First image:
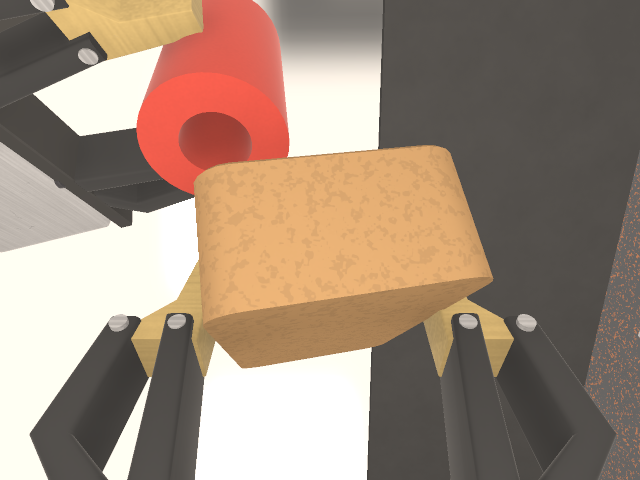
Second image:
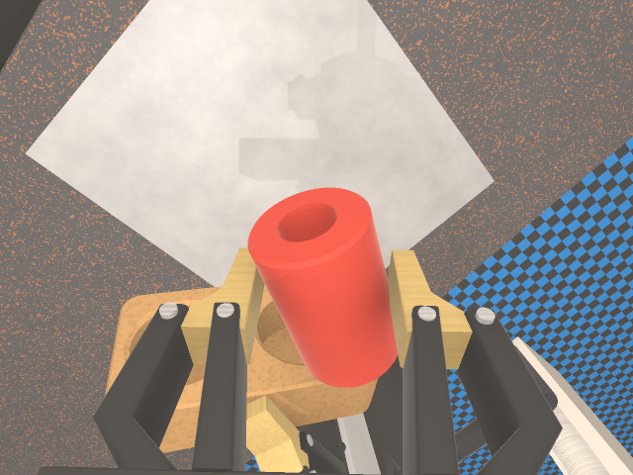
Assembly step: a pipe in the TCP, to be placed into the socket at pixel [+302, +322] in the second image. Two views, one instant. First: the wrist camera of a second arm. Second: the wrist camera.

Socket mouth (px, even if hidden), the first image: (319, 212)
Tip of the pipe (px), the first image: (215, 144)
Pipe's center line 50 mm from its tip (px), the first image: (225, 59)
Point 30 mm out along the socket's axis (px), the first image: (303, 125)
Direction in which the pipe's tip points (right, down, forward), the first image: [0.11, 0.74, -0.66]
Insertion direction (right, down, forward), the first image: [0.17, 0.92, -0.36]
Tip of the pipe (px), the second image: (350, 341)
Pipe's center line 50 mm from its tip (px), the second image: (314, 243)
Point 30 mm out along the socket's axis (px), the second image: (307, 274)
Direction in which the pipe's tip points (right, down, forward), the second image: [0.27, 0.76, 0.59]
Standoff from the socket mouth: 17 mm
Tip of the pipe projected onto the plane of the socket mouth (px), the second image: (344, 367)
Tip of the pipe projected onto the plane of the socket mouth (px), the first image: (221, 202)
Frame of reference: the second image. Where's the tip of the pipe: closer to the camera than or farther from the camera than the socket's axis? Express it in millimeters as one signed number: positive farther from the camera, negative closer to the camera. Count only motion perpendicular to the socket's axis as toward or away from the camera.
-20
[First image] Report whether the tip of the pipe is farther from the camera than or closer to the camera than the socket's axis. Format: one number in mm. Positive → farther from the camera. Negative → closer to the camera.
-14
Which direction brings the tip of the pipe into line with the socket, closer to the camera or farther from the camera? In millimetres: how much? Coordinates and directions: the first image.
Farther, 14 mm
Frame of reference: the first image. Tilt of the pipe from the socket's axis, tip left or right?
Left
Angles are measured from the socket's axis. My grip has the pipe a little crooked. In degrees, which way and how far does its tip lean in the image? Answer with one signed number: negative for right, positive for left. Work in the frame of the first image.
4°
